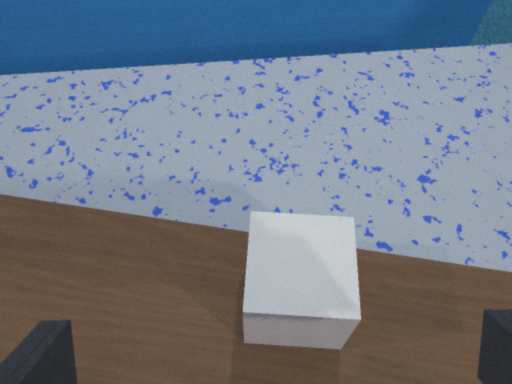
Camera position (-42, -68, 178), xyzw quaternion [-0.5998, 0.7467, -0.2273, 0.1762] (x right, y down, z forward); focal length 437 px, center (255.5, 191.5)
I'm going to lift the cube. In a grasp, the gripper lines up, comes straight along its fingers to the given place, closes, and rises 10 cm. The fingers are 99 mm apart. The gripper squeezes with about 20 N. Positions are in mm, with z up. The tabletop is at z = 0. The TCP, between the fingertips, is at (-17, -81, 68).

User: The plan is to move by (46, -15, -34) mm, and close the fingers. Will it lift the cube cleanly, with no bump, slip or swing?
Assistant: Yes

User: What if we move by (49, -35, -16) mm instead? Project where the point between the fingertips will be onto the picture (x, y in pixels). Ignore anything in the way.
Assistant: (340, 194)
